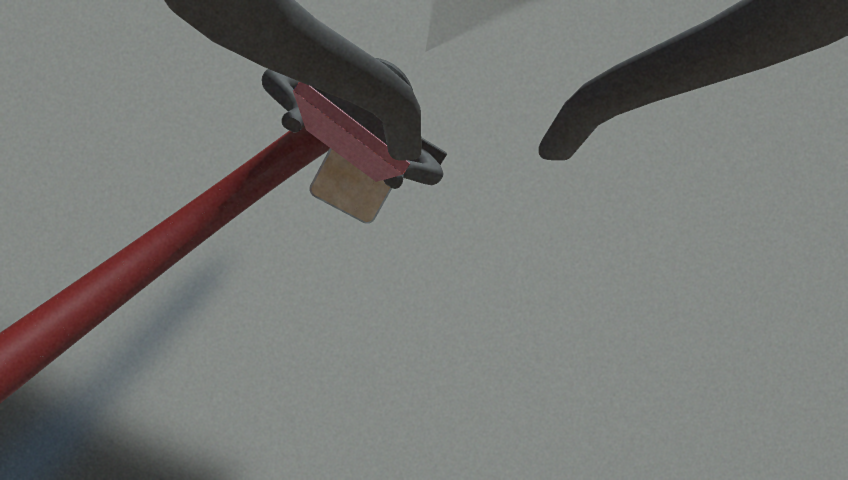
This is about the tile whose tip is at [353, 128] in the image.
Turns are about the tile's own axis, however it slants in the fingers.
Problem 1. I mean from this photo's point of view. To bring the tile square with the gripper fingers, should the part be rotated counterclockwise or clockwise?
counterclockwise
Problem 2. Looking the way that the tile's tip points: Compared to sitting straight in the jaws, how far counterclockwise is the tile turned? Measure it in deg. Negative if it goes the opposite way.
+8
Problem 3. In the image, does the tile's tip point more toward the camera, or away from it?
toward
